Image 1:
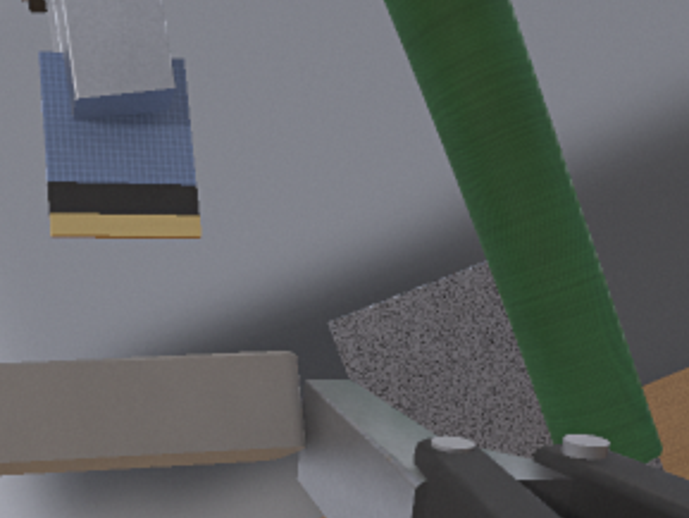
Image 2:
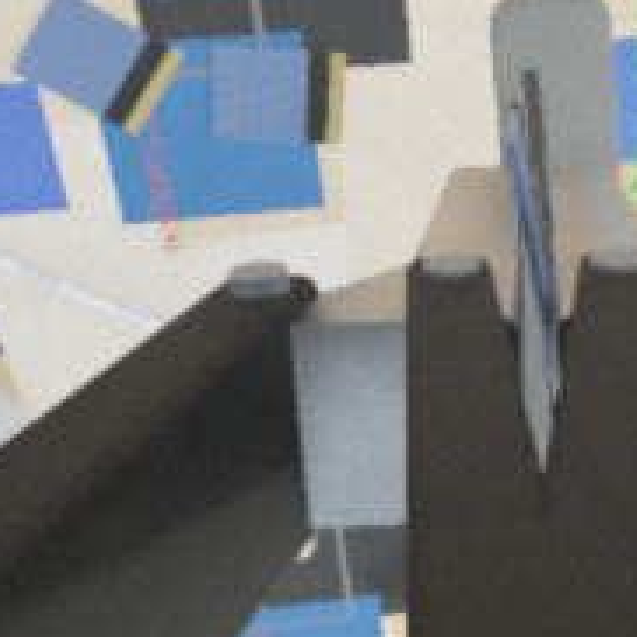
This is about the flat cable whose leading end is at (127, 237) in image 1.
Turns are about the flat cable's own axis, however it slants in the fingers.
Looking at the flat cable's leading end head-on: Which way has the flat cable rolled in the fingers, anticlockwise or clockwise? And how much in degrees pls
clockwise, 8 deg
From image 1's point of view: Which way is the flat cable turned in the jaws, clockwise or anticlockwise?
clockwise
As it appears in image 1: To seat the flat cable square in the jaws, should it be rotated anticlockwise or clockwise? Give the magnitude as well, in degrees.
anticlockwise, 8 deg
